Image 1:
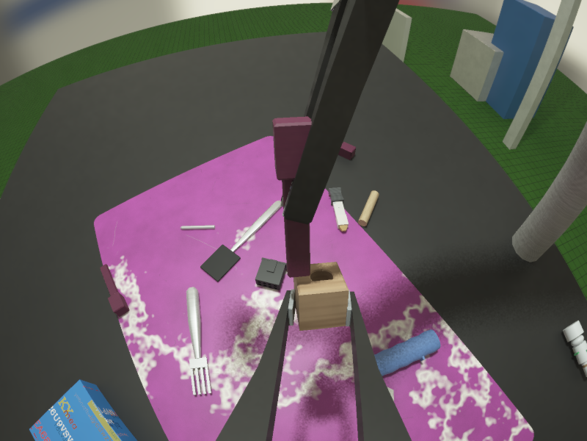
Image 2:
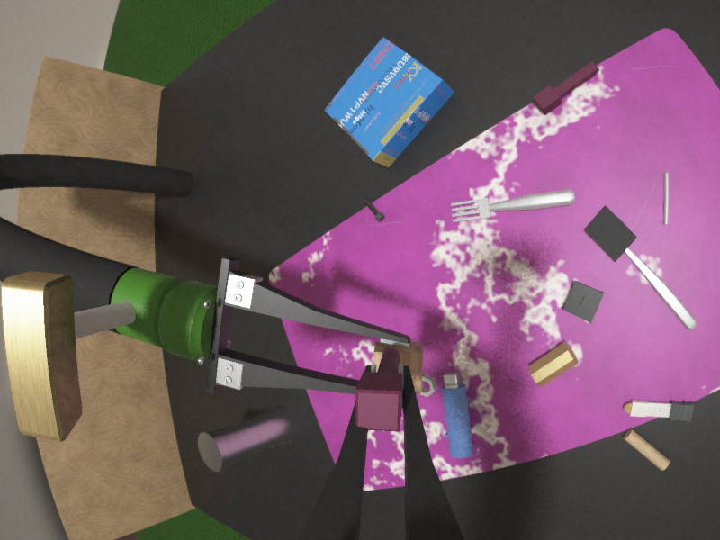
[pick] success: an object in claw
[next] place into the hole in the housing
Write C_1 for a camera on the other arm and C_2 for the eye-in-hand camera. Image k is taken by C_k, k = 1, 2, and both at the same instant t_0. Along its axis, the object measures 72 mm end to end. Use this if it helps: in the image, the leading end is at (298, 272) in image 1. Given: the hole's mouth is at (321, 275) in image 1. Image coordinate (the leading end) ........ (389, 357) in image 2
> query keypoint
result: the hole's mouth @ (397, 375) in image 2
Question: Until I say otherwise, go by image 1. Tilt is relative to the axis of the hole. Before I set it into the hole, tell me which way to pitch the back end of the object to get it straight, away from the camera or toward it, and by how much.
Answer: Away from the camera by 3°

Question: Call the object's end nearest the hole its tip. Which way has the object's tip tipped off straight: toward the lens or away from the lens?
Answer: Away from the lens, by 3°.

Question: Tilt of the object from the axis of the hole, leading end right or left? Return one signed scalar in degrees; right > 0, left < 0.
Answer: 1

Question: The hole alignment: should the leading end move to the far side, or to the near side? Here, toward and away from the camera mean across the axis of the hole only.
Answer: Far side

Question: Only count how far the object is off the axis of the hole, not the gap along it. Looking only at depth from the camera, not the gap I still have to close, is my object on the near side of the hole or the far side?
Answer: It's on the near side.
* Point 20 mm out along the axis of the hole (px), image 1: (322, 240)
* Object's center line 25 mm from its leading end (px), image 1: (297, 227)
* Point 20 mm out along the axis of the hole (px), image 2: (398, 388)
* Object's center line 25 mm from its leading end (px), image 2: (386, 372)
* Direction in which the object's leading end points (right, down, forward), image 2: [0.13, -0.03, 0.99]
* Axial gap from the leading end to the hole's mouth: 6.0 mm
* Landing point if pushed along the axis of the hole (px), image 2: (389, 354)
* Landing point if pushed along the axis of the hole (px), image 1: (298, 283)
